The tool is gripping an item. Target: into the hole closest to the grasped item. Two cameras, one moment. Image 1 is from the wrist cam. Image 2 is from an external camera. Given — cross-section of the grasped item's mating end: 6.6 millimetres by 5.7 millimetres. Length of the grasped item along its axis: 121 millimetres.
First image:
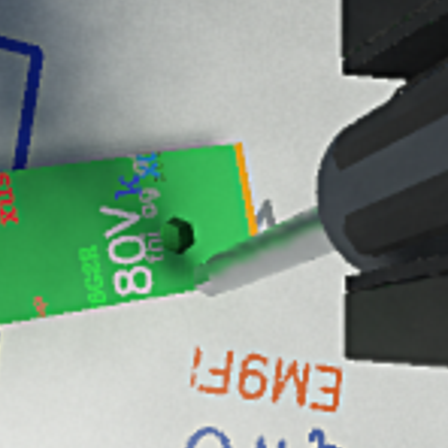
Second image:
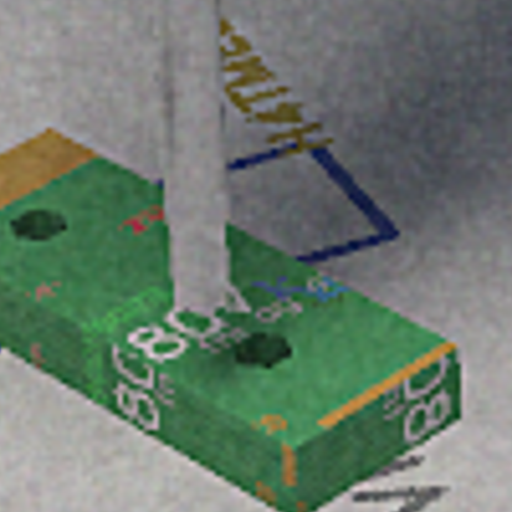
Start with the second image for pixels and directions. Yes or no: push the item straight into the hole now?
No. Swing the item's rear end 5 degrees to the near side, pivoting on its tip. Twist it 11 degrees counterclockwise, as seen from its rear end. Shift the item 6.0 mm right and 5.9 mm to the far side. Then guide it straight in.
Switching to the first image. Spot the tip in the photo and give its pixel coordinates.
(209, 278)
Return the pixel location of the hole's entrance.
(177, 235)
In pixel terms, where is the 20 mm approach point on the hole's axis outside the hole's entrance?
(216, 224)
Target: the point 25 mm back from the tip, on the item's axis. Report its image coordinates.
(255, 258)
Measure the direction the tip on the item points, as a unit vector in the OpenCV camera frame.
[-0.40, 0.05, 0.92]
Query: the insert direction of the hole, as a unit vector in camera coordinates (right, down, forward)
[-0.45, -0.01, 0.89]
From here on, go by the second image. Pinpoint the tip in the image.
(201, 301)
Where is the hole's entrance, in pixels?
(261, 350)
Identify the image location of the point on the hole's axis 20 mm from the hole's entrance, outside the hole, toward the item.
(251, 194)
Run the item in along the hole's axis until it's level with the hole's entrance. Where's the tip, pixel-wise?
(207, 385)
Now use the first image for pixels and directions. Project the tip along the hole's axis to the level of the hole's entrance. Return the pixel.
(188, 282)
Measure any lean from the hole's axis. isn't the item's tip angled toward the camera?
no
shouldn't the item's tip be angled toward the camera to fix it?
yes
